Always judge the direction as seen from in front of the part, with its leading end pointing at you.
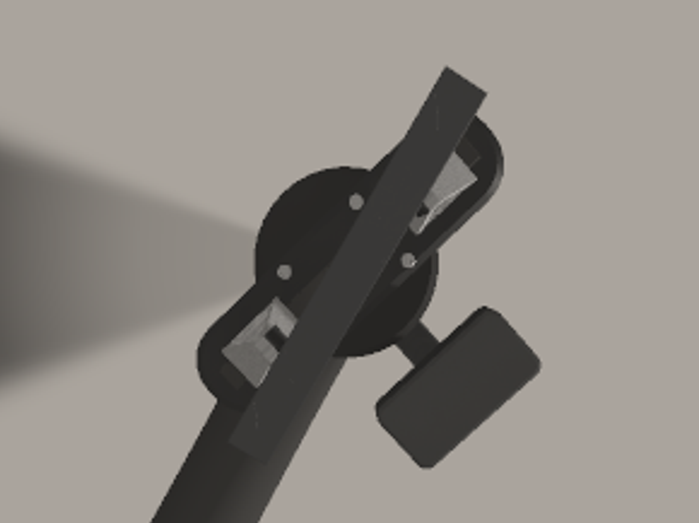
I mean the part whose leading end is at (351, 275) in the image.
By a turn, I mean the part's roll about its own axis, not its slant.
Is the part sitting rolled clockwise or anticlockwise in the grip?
Anticlockwise
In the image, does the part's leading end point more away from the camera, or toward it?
Toward
